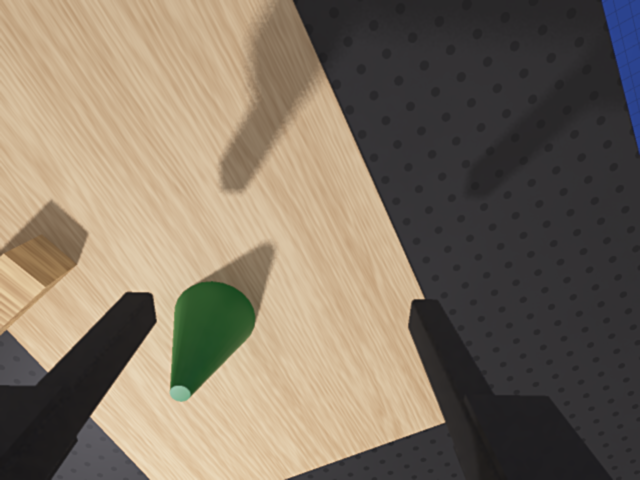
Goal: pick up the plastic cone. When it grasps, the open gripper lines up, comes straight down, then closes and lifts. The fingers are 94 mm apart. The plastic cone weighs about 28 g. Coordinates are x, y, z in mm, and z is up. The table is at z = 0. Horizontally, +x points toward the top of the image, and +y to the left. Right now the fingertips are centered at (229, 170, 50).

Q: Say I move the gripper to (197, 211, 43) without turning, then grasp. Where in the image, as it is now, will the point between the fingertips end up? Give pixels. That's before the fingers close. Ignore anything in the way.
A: (189, 367)

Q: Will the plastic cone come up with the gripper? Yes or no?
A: Yes

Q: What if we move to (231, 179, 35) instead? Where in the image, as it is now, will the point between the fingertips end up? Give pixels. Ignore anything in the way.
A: (265, 286)
